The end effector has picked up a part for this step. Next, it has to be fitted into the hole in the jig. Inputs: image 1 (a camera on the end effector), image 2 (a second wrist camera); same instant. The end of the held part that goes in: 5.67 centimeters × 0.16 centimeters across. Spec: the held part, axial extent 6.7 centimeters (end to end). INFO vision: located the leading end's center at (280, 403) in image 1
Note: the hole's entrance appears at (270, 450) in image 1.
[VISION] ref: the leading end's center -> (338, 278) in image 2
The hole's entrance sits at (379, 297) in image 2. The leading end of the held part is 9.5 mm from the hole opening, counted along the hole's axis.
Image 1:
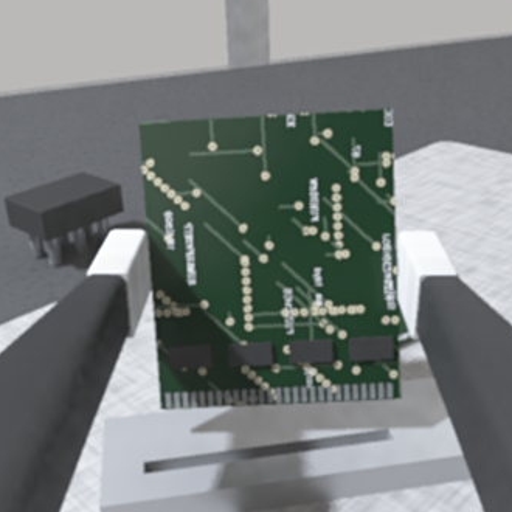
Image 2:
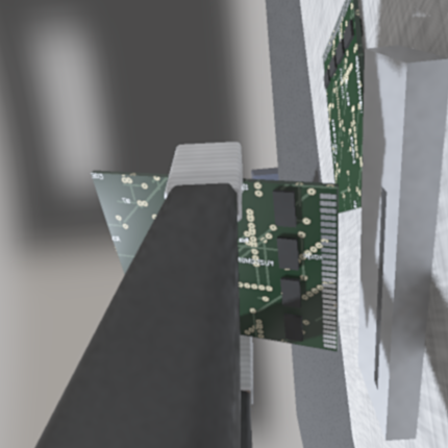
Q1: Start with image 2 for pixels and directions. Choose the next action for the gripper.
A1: Swing the part's back end 12° down in the image and 16° towards the camera, pivoting on its leading end. Turn it 10° counterclockwise, as seen from its back end. Move the part 6 mm down in the image and 2 mm towards the camera. Then push it straight in.
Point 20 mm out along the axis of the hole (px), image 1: (268, 380)
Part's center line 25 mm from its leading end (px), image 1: (274, 299)
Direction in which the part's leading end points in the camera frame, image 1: [0.05, 0.99, 0.13]
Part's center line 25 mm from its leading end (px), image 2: (247, 267)
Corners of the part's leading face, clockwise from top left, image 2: (338, 186), (338, 345), (337, 350), (337, 190)
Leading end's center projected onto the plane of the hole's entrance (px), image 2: (374, 275)
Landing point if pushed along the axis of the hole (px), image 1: (281, 434)
